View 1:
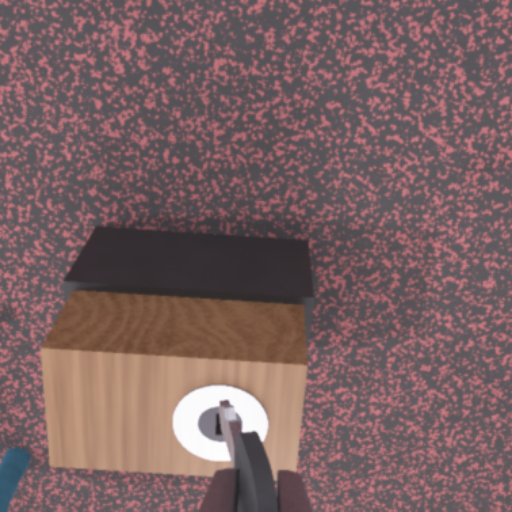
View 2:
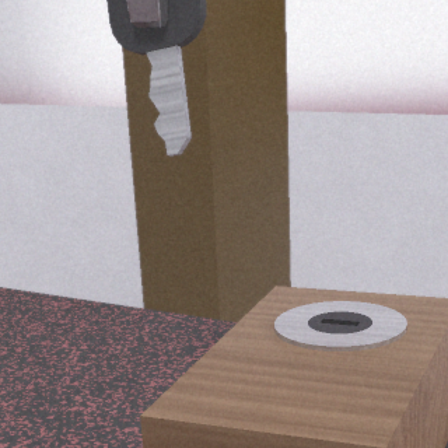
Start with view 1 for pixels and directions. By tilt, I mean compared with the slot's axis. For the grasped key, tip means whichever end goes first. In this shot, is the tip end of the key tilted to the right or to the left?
It's tilted to the left.

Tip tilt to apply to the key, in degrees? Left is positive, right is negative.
-13°

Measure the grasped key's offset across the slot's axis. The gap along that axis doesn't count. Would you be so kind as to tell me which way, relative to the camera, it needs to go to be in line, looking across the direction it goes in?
Away from the camera

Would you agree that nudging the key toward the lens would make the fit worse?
Yes

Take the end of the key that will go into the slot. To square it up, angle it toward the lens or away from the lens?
Toward the lens

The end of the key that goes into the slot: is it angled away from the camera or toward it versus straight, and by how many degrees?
Away from the camera, 11°

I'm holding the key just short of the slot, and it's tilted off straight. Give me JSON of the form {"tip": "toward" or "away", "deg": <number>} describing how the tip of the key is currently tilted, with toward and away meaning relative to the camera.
{"tip": "away", "deg": 11}
